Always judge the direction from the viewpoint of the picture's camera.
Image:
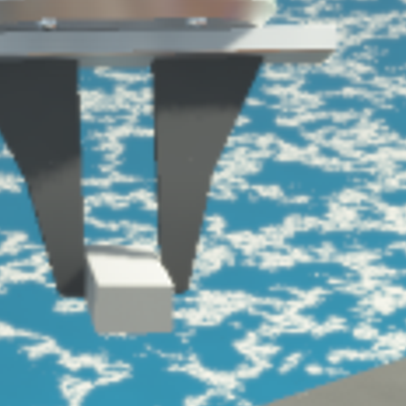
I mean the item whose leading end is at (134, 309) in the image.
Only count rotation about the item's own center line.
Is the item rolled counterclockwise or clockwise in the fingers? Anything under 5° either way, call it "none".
none
